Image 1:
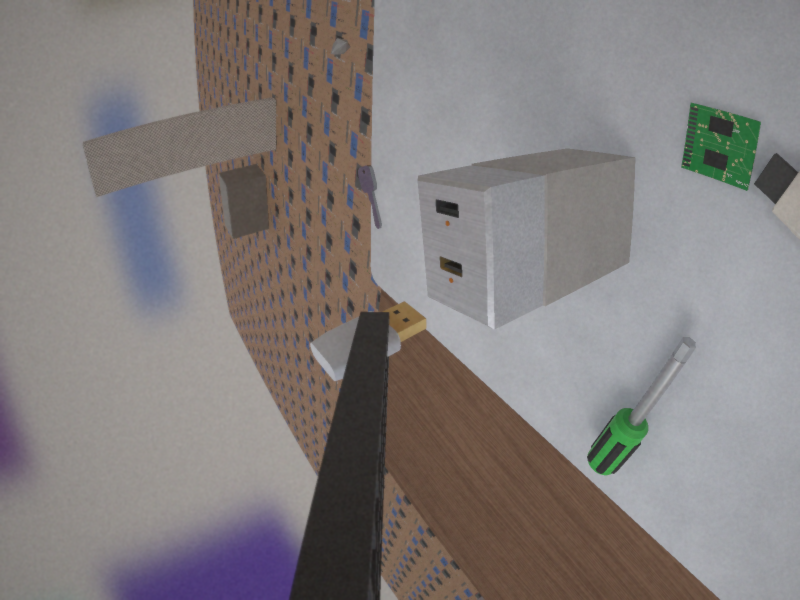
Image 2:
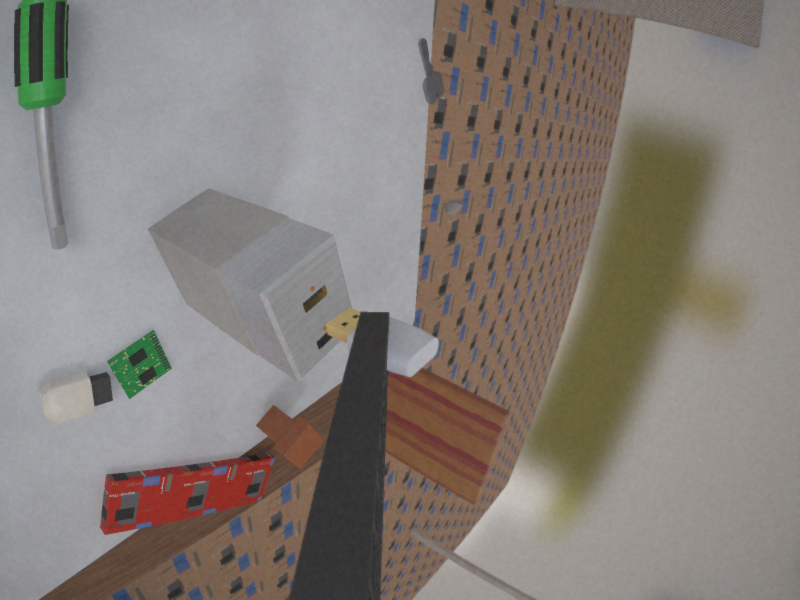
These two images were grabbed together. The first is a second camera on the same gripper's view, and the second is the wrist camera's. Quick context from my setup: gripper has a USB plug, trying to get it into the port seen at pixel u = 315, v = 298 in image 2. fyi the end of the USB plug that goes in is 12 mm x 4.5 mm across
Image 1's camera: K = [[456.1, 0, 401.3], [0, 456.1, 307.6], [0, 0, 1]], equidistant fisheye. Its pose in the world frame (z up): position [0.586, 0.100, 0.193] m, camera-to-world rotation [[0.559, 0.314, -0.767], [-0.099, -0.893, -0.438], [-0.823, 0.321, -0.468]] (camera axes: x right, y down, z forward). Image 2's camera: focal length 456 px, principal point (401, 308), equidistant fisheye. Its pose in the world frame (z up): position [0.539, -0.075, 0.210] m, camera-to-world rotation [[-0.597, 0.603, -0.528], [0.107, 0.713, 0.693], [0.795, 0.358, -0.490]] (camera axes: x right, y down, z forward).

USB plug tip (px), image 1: (415, 314)
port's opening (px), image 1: (450, 266)
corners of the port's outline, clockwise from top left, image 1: (439, 255), (461, 264), (462, 277), (440, 268)
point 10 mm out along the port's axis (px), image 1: (428, 274)
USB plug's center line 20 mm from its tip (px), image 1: (364, 340)
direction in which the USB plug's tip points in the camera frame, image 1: [0.81, -0.40, 0.42]
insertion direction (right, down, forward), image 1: [0.82, -0.32, 0.47]
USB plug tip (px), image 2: (338, 320)
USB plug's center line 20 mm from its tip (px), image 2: (383, 340)
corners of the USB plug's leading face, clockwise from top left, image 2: (325, 323), (350, 307), (351, 318), (327, 334)
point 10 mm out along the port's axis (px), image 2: (333, 308)
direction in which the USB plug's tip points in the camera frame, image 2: [-0.78, -0.29, 0.55]
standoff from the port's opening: 22.9 mm
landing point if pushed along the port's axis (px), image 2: (294, 297)
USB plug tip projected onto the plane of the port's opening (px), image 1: (467, 293)
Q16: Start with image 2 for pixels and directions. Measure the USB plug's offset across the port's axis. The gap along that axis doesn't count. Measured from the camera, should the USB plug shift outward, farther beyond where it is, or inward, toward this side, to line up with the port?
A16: Outward
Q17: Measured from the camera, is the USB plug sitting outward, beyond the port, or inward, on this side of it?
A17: Inward
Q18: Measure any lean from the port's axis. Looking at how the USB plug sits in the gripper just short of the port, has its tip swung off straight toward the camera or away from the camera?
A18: Its tip has swung 4° away from the camera.
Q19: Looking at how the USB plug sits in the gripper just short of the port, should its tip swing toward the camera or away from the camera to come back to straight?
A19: Its tip should swing 4° toward the camera.
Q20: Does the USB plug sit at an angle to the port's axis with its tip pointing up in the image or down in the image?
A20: down
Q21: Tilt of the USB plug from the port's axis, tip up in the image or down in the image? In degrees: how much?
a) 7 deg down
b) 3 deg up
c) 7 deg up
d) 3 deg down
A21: d
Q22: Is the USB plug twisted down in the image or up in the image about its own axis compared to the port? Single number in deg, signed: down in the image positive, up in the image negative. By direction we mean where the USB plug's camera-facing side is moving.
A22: -11
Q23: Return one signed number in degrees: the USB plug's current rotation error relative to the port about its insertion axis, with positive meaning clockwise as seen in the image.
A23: 11
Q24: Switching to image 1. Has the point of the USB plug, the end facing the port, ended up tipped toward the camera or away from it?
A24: Toward the camera
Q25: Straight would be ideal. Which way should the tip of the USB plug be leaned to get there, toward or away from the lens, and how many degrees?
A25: Away from the lens, 3°
